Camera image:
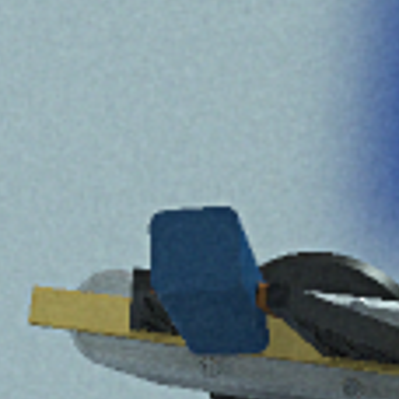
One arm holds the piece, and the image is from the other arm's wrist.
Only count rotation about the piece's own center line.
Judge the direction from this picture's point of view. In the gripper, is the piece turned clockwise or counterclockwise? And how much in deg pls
11° counterclockwise
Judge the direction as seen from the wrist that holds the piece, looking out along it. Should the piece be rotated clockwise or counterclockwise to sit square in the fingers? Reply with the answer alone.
Counterclockwise
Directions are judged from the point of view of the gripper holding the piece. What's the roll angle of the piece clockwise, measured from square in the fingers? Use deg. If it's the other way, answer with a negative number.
11
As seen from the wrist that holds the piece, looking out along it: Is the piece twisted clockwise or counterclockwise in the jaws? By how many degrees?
11° clockwise
